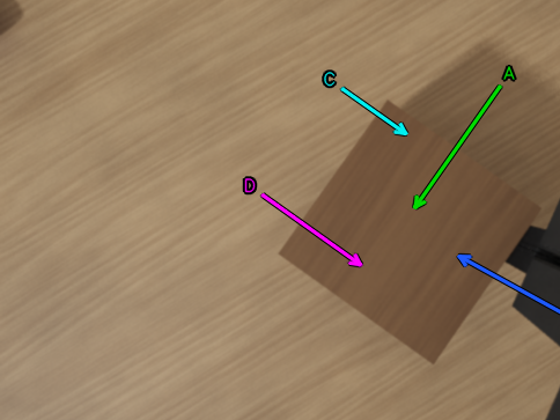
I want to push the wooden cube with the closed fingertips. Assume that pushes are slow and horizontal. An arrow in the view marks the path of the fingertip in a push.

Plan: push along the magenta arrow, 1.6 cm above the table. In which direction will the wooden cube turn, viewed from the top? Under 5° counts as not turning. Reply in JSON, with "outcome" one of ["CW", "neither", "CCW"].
{"outcome": "CCW"}
